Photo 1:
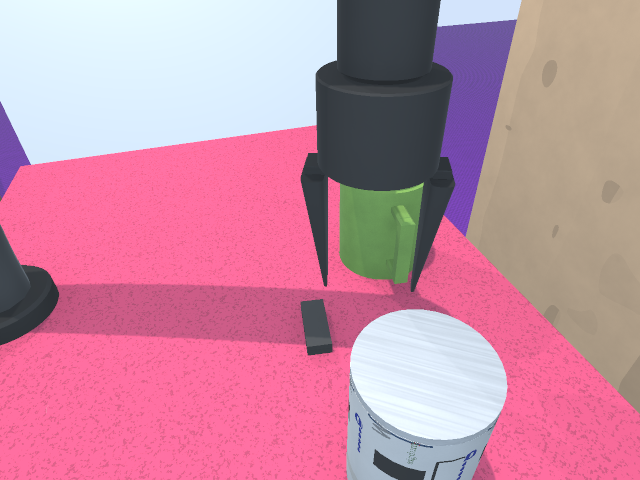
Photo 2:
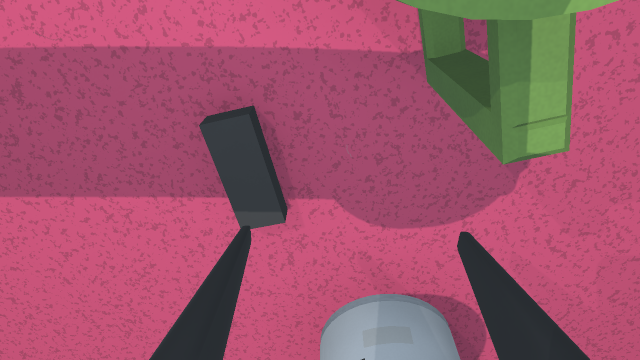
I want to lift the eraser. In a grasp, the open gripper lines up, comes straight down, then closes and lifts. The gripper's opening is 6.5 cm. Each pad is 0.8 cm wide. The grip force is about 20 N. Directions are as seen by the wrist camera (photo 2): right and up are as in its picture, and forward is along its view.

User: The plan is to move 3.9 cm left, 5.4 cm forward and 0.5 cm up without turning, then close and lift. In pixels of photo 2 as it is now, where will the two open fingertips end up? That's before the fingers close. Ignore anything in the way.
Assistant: (186, 206) and (329, 210)

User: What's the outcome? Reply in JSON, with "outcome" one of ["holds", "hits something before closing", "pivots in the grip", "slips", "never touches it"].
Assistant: {"outcome": "holds"}

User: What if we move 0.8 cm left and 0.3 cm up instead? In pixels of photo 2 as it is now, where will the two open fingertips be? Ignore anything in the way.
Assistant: (225, 225) and (432, 231)

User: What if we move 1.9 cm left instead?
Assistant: (189, 233) and (396, 239)
